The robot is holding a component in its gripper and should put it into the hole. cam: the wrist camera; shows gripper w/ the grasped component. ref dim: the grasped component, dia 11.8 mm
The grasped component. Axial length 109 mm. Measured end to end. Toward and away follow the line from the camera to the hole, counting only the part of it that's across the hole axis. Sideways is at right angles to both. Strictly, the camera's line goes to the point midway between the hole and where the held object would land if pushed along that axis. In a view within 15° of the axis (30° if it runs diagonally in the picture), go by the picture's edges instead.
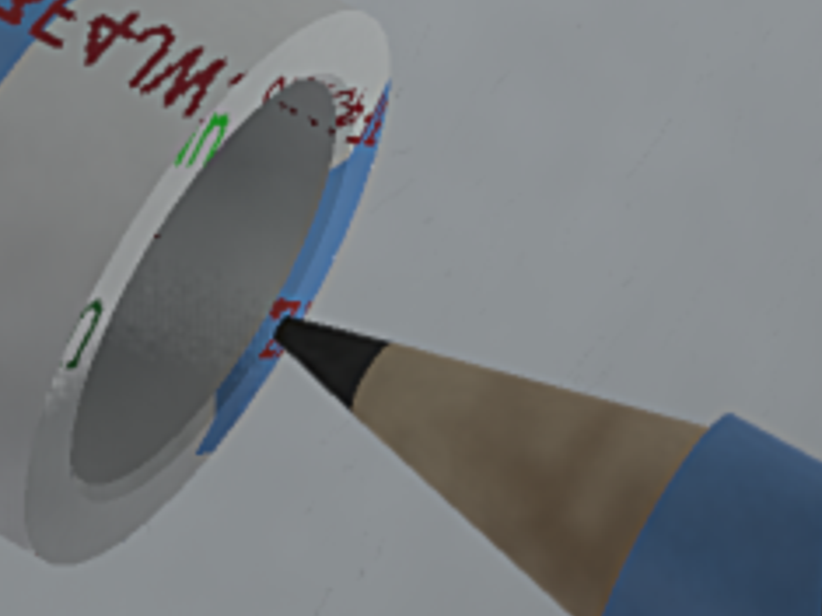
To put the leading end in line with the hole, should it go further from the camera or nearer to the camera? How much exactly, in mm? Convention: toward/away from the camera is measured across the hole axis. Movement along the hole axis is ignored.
Nearer, 0.1 mm
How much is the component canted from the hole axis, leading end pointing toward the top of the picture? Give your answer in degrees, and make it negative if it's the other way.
0
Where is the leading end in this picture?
(280, 327)
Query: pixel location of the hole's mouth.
(218, 286)
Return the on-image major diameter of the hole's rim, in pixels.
464 px
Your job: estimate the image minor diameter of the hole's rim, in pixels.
144 px
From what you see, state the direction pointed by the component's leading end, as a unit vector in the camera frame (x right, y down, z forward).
[-0.88, -0.43, 0.19]
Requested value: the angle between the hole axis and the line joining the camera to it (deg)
71 degrees
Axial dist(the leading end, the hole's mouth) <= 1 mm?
No
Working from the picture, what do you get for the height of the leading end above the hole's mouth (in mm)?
3.4 mm
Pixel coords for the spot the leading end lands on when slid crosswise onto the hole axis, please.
(283, 321)
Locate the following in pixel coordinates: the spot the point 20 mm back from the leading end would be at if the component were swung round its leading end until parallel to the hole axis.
(676, 544)
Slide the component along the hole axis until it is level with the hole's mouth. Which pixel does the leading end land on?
(215, 291)
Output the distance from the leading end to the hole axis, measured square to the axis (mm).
0.3 mm
